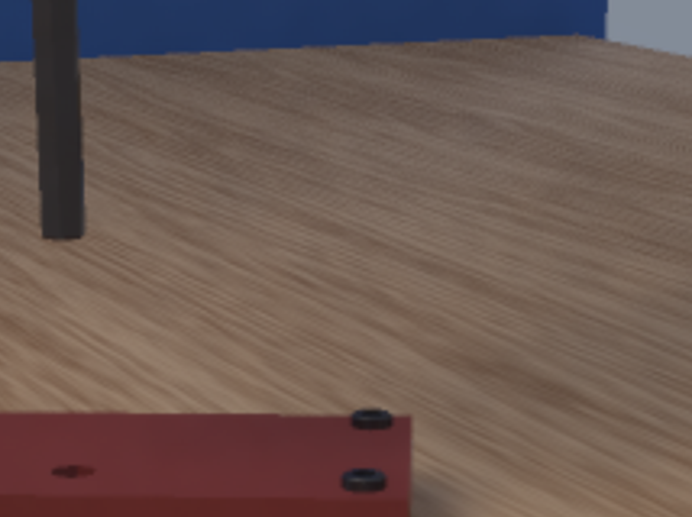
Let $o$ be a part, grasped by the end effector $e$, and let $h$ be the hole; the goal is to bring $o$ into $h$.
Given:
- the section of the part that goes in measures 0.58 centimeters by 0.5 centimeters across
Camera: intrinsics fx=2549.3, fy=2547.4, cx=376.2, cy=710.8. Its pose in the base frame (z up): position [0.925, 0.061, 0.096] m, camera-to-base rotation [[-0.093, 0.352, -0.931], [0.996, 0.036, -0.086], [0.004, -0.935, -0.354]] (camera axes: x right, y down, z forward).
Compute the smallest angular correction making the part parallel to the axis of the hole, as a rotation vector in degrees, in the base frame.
[0, 0, 0]

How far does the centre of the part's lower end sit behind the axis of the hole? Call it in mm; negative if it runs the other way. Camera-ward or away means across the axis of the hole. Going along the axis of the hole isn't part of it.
0

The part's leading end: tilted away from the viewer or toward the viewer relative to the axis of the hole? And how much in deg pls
0°

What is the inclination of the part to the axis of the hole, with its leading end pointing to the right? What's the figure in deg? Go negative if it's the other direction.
0

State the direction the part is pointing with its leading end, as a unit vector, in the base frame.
[0.00, 0.00, -1.00]

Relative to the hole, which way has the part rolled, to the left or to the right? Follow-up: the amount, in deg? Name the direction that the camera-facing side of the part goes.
Hard to tell from this view: somewhere between 18° left and 14° right. A closer look or another angle would help.

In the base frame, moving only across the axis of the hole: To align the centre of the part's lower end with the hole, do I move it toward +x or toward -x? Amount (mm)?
0 mm

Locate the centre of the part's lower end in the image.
(63, 237)

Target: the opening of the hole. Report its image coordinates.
(73, 471)

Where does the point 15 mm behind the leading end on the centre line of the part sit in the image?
(59, 112)

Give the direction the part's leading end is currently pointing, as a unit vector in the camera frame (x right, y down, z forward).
[0.00, 0.94, 0.35]

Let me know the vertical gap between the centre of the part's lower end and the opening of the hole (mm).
30

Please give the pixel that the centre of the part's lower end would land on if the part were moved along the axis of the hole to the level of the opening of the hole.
(73, 471)
